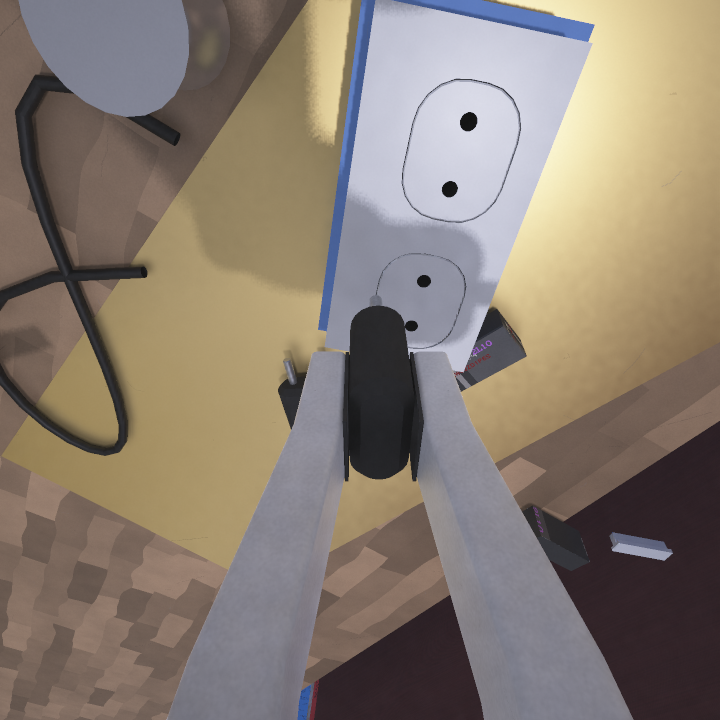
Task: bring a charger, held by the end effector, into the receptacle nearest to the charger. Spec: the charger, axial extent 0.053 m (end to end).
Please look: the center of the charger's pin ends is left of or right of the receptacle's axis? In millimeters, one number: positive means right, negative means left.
-15

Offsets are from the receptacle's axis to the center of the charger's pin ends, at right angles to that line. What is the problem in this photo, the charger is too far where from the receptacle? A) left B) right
A

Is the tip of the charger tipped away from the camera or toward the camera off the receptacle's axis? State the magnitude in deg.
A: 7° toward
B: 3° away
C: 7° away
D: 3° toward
D

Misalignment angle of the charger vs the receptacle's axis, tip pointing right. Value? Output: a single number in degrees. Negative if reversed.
-4

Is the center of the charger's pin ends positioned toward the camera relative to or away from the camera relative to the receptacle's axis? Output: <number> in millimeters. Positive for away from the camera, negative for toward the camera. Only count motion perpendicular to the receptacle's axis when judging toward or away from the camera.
+1

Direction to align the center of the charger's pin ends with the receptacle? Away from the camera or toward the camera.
Toward

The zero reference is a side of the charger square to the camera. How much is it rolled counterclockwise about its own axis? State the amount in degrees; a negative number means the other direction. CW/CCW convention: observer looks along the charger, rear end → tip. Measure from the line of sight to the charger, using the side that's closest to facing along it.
-3

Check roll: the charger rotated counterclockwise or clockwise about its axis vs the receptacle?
Counterclockwise

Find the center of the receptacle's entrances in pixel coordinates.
(417, 304)

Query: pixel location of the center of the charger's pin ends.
(375, 323)

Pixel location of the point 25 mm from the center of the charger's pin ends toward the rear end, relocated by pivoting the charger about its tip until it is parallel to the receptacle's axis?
(371, 366)

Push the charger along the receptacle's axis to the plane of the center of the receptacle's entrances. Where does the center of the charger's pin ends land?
(376, 306)
